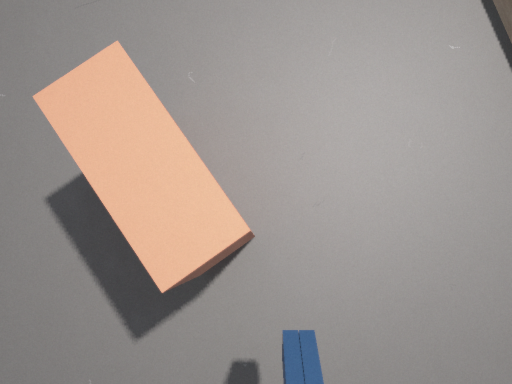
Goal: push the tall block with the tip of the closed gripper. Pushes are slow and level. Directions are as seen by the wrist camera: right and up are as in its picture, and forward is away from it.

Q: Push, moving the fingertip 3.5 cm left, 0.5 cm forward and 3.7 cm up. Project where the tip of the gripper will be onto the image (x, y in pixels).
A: (180, 213)

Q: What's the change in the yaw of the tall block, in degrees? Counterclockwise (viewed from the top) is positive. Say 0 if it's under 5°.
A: 0
